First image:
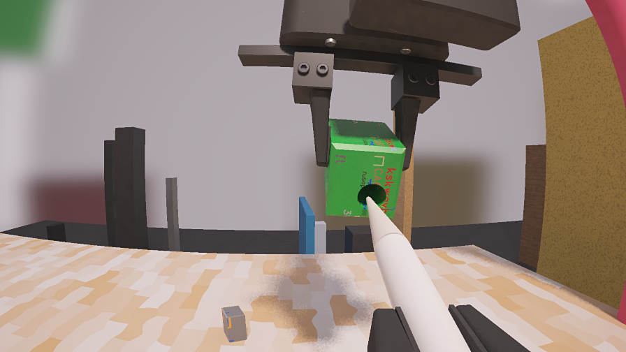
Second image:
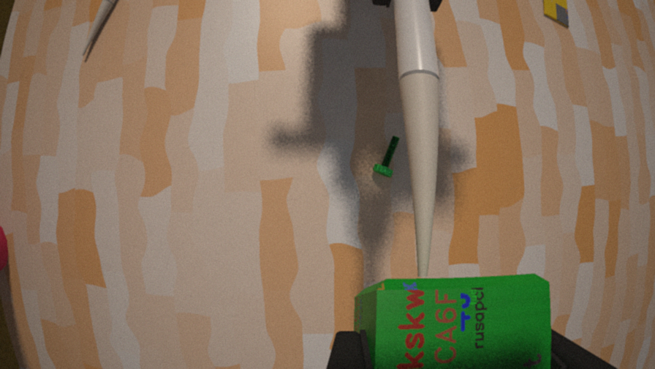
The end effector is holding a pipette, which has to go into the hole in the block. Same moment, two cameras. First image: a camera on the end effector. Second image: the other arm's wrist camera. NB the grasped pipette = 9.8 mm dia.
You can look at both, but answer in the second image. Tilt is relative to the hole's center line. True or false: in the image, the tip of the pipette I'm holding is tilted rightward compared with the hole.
False
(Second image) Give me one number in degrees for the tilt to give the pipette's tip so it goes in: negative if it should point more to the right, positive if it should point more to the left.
-3°
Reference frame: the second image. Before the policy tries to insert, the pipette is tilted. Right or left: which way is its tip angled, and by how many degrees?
Left, 3 degrees
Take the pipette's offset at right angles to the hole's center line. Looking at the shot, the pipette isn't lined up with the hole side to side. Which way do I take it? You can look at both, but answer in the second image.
Left
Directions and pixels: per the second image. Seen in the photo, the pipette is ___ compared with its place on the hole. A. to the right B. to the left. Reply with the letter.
A
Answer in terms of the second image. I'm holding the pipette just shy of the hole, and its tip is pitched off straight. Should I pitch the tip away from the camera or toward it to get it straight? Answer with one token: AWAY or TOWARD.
TOWARD
